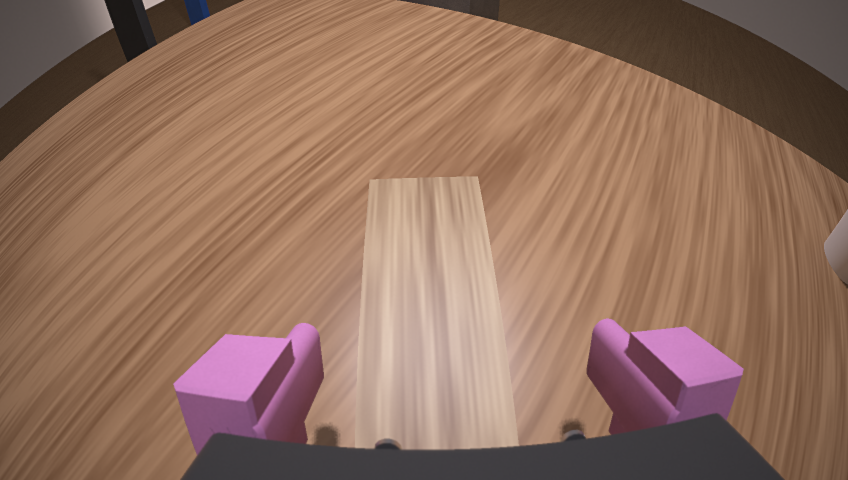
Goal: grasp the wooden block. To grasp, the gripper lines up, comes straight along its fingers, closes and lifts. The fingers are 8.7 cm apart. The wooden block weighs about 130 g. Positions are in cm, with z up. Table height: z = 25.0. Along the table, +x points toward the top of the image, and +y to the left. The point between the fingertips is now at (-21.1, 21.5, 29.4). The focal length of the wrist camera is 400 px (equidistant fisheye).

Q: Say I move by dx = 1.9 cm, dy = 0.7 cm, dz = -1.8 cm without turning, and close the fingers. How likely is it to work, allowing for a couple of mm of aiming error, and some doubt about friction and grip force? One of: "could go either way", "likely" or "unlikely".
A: likely

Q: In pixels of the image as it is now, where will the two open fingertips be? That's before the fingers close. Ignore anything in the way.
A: (322, 326) and (548, 324)

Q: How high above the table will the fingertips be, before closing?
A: 2.6 cm

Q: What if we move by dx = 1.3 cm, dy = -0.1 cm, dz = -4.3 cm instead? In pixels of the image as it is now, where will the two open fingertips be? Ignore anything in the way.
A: (350, 364) and (551, 360)

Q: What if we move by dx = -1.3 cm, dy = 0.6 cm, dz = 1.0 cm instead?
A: (289, 379) and (588, 375)
